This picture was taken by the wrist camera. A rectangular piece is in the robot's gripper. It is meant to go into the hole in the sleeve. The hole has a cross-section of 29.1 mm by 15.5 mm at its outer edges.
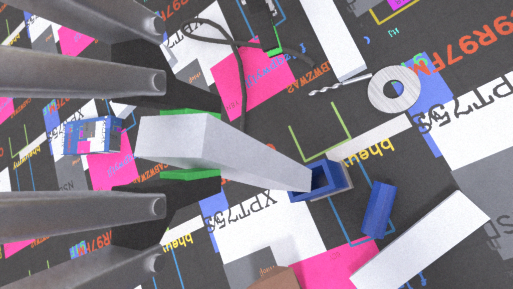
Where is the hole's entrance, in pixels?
(307, 181)
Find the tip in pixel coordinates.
(290, 180)
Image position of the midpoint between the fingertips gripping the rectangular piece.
(208, 144)
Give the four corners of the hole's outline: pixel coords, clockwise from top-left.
(287, 177), (321, 164), (329, 184), (293, 197)
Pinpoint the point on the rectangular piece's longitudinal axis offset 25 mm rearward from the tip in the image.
(275, 174)
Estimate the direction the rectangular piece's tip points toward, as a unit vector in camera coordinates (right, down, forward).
[0.43, 0.22, 0.87]
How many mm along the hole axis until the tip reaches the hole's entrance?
Can't tell exactly from this far: about 36 to 60 mm. A closer look would settle it.
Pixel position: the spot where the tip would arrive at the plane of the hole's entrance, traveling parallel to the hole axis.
(308, 180)
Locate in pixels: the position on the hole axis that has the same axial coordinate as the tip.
(288, 180)
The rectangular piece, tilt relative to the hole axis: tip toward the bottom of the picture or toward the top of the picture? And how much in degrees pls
6 deg down
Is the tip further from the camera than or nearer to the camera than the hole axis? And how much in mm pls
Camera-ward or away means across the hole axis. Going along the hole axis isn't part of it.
0.9 mm nearer
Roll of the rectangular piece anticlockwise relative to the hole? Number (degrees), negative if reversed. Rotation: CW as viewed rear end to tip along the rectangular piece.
-22
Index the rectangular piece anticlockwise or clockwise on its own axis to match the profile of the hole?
Anticlockwise
